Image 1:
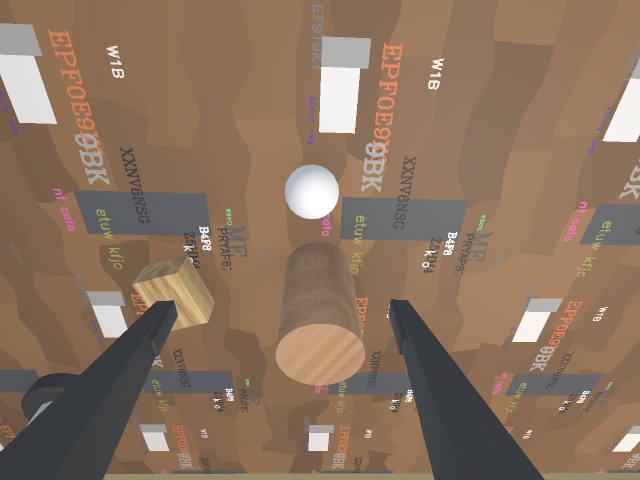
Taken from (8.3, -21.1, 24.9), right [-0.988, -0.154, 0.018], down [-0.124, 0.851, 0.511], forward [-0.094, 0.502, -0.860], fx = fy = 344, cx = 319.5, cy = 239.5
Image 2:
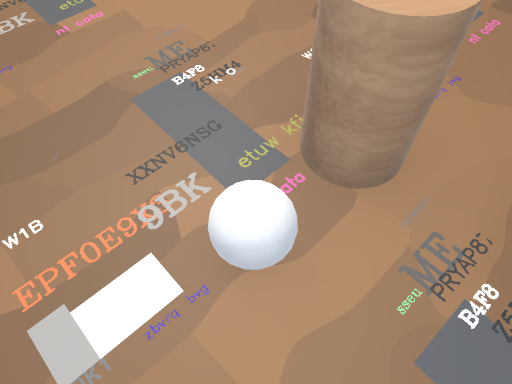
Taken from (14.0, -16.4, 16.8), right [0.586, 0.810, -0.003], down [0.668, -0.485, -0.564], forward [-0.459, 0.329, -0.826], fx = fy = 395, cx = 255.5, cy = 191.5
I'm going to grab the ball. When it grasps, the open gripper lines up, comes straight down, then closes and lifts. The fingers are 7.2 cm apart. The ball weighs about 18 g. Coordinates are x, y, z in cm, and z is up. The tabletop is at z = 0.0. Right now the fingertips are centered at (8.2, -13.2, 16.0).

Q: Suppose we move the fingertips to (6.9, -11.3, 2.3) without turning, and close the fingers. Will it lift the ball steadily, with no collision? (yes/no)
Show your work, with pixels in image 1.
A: Open fingertips: (261, 198) and (363, 198)
Their height above the table: 2.3 cm
Way in: clear.
The fingers overlap it by 1.6 cm from their tips.
Width at the pads: 3.6 cm
Once gripped, the pads press on it about 10° from head-on.
Weight: about 18 g
Center of mass: (311, 192), 0.3 cm horizontally from the middle of where it's gripped
The pads can hold that.
Answer: yes

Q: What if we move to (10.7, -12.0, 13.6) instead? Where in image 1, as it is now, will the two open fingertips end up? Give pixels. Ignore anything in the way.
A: (133, 282) and (311, 281)

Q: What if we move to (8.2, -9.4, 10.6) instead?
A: (215, 292) and (351, 291)

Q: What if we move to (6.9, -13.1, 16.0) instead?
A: (214, 313) and (423, 312)

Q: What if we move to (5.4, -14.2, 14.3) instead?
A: (267, 265) and (459, 264)
